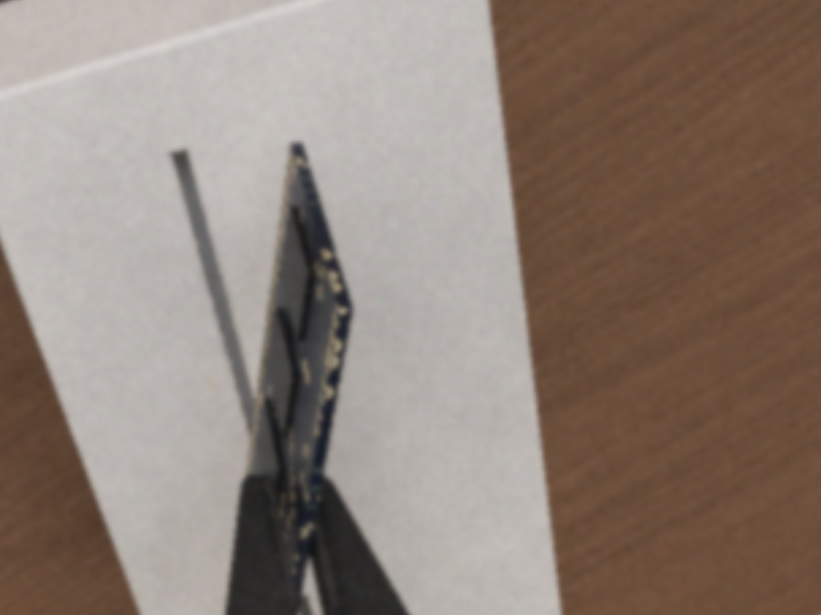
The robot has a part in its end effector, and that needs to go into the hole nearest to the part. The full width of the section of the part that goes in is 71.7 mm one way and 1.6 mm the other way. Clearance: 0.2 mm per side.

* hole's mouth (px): (240, 374)
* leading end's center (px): (263, 380)
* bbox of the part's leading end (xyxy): [233, 152, 301, 561]
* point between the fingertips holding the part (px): (284, 484)
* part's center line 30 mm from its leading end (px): (295, 530)
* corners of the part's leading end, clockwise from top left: (288, 152), (301, 152), (243, 561), (233, 561)
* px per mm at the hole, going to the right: 7.1
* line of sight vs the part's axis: 38°
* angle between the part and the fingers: 1°
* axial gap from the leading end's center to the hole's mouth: 8.0 mm
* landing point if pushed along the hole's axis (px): (256, 347)
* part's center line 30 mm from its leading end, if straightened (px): (293, 523)

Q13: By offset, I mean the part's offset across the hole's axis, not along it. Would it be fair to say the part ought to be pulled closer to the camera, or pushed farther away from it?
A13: pushed

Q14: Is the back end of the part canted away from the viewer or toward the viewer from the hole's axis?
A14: away

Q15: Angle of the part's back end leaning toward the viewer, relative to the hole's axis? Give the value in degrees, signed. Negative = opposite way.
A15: -2

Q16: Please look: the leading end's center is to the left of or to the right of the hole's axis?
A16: right

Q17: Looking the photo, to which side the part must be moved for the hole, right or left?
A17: Left

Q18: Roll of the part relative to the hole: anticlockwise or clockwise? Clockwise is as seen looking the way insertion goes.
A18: clockwise

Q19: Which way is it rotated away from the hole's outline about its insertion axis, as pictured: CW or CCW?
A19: CW
